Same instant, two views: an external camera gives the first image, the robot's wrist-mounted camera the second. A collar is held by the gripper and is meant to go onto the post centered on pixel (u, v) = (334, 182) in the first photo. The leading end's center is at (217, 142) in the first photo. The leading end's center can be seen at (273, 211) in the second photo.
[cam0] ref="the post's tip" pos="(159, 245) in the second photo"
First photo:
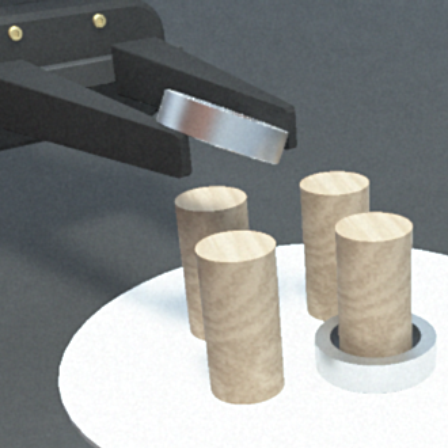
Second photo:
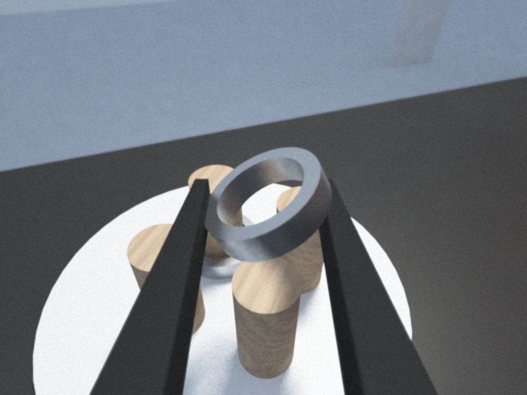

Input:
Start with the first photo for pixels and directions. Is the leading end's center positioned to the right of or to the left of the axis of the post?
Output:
Left

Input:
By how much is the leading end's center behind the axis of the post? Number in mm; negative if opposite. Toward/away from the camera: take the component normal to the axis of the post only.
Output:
-19.3

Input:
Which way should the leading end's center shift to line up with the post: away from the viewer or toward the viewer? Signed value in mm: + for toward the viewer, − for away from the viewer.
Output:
-19.3

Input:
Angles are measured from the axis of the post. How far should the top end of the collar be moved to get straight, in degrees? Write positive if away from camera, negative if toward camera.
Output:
-15°
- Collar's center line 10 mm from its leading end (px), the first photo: (228, 111)
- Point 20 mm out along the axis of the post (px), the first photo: (332, 124)
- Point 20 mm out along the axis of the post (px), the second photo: (148, 205)
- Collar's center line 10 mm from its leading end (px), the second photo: (258, 189)
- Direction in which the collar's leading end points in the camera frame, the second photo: [0.44, 0.69, 0.57]
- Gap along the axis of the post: 21.6 mm
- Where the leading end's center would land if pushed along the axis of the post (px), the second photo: (272, 256)
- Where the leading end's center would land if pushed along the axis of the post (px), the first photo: (224, 209)
